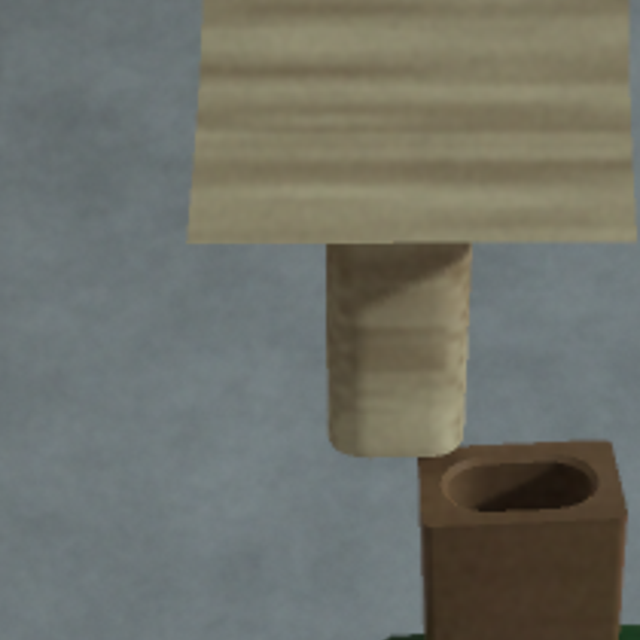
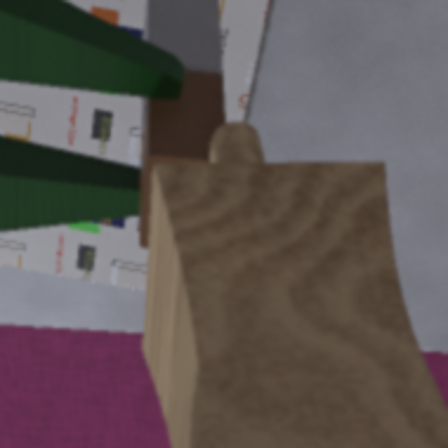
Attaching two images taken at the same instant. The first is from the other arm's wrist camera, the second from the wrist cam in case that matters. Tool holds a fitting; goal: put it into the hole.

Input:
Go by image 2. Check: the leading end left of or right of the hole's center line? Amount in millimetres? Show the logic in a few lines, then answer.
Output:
Leading end at [233, 153], hole at [182, 206]
Gap along the axis ≈ 0.6 mm
Pushed straight in, it lands at [233, 151]
Its miss has a component of 52.4 px right
Scale that way ≈ 7.46 px/mm
Offset = 52.4 / 7.46 = 7.0 mm
Answer: right, 7.0 mm

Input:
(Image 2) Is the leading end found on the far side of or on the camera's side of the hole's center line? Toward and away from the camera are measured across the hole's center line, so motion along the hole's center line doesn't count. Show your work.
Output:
Image 2: leading end at [233, 153], hole at [182, 206]
Image 1: leading end at [395, 440], hole at [519, 481]
Let g be the gap along the axis, d the offset away from image 2's camera, and s the offset to the right in image 2
s ≈ 7.0 mm
In image 2 it looks -6.6 mm out along the axis: 0.59 g + 0.8 d - 0.03 s = -6.6
In image 1 it looks 3.2 mm out along the axis: 0.84 g + 0.13 d + 0.53 s = 3.2
Solving: g = 0.7 mm, d = -8.5 mm
Answer: camera's side

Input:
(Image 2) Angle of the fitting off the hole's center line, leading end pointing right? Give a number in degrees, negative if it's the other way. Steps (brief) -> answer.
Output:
Leading end at [233, 153]
30 mm back along its center line: [267, 316]
If it were straight, that would be at [242, 305]
The difference has a component of 25.1 px right
At about 8.56 px/mm, that's 25.1 / 8.56 = 2.9 mm
Its rear end leans asin(2.9 / 30) = 6° that way, so its leading end points left
Answer: -6

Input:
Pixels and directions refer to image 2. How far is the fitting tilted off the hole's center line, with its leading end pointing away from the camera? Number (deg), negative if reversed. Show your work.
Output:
If it were straight, the fitting would be seen about 34° from end-on
It's seen about 39° from end-on
Its rear end leans 39 - 34 = 5° away from the camera, so its leading end points towards the camera
Answer: -5
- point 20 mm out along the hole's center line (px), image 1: [523, 236]
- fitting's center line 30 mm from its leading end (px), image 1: [403, 41]
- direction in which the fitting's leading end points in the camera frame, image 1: [-0.01, 0.82, 0.58]
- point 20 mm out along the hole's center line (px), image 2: [184, 303]
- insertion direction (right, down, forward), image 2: [-0.03, -0.77, 0.63]
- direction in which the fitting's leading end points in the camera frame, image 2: [-0.13, -0.81, 0.57]
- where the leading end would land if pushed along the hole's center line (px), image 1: [395, 447]

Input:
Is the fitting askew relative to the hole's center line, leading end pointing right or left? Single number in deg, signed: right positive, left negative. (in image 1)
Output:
-3

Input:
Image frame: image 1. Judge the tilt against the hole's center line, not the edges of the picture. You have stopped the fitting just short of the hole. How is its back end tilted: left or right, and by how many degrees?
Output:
Right, 3°
